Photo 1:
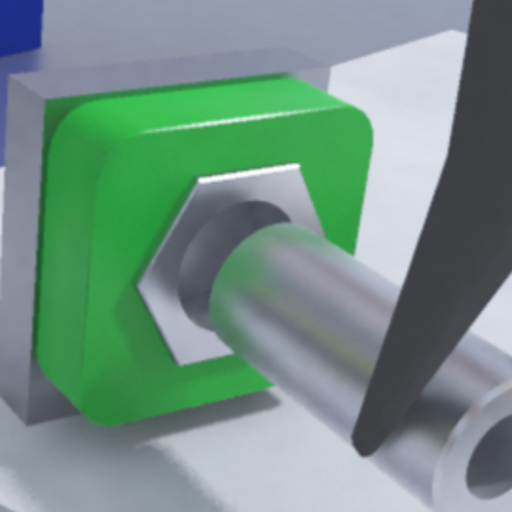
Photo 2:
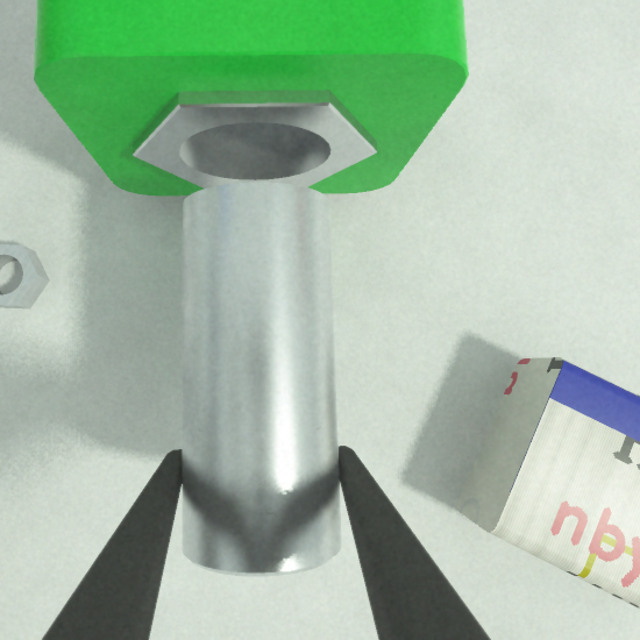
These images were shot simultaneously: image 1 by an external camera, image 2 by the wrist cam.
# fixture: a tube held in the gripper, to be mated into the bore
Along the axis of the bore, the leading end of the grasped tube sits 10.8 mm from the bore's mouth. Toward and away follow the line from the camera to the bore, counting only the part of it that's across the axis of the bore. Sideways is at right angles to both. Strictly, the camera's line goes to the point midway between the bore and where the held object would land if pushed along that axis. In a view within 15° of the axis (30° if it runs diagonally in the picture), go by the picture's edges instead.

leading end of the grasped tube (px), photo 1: (269, 288)
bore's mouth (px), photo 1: (238, 267)
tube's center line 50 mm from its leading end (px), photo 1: (438, 409)
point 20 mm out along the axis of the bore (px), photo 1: (296, 308)
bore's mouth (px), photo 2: (255, 155)
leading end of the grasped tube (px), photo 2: (256, 206)
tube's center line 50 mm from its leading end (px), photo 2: (260, 461)
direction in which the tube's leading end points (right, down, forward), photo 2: [-0.02, -0.99, 0.13]
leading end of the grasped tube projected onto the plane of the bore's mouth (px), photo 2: (255, 155)
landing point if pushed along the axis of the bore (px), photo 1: (238, 267)
